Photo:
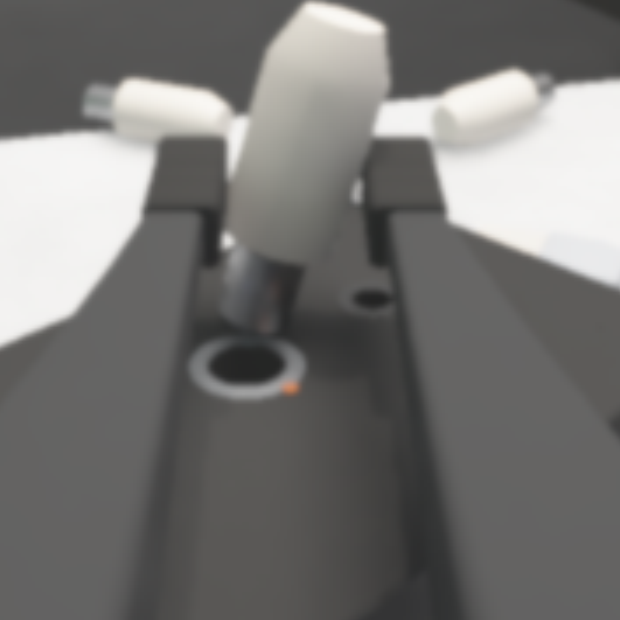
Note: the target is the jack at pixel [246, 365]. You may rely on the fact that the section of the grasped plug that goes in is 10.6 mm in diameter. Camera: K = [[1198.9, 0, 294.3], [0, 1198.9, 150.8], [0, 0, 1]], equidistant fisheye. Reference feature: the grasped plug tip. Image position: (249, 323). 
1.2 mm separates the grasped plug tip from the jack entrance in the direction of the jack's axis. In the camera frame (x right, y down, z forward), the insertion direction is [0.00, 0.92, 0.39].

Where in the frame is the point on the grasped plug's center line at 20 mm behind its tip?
(288, 196)
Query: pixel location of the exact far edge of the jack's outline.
(246, 344)
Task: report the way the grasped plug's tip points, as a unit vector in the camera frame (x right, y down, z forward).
[-0.28, 0.91, 0.29]
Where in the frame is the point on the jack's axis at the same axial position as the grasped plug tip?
(246, 358)
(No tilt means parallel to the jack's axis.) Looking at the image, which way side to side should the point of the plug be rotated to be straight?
Right
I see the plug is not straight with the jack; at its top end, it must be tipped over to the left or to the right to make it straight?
It must be tipped to the left.
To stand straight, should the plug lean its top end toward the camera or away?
toward
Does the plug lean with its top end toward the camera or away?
away
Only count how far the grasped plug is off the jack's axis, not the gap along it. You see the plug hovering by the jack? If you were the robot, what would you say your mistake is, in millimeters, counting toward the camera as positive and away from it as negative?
-9 mm
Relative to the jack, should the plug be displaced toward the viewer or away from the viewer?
Toward the viewer
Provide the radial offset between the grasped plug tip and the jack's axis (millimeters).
9 mm
